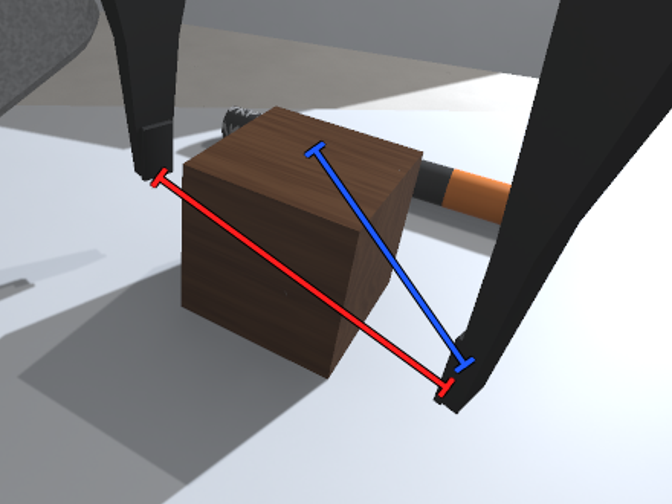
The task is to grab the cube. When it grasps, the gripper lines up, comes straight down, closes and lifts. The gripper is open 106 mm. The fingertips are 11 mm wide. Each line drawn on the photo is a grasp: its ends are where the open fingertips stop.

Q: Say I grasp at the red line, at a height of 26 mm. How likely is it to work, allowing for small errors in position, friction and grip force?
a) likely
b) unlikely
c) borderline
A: a
